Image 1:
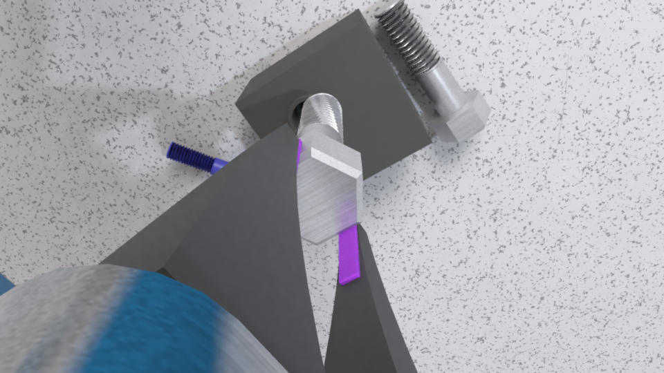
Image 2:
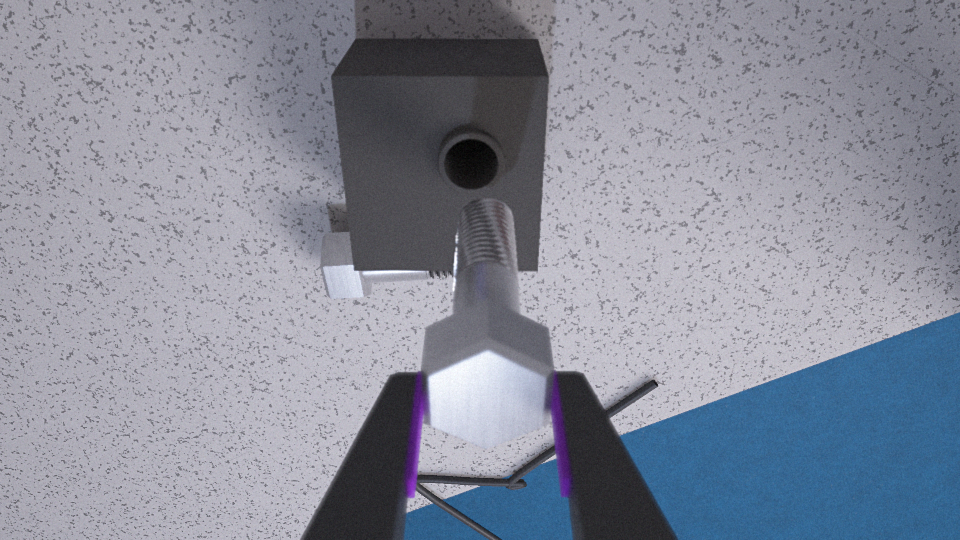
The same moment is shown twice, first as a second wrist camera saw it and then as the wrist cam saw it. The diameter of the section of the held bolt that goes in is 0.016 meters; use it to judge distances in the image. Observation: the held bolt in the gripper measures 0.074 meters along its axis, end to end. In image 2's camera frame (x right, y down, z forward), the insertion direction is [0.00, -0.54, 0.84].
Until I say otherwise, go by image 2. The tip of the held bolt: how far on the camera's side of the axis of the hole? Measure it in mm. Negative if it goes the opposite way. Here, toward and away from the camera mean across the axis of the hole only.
-9.3

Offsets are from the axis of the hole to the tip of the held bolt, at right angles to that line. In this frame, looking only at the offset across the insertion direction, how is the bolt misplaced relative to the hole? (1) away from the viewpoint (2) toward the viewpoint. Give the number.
1

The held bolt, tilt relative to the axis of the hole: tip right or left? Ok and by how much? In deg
0 degrees

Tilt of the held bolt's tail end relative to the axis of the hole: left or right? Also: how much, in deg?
0 degrees
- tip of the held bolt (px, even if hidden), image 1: (322, 111)
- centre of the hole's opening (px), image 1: (310, 118)
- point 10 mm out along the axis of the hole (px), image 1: (309, 125)
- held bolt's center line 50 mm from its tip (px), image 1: (317, 163)
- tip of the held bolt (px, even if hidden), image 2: (485, 220)
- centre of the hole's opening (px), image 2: (471, 164)
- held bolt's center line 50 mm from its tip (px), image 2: (486, 326)
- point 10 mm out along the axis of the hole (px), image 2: (470, 178)
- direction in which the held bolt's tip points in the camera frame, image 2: [0.00, -0.54, 0.84]
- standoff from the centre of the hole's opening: 18.0 mm
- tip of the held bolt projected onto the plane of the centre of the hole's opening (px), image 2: (485, 193)
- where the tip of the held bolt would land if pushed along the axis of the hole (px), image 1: (323, 98)
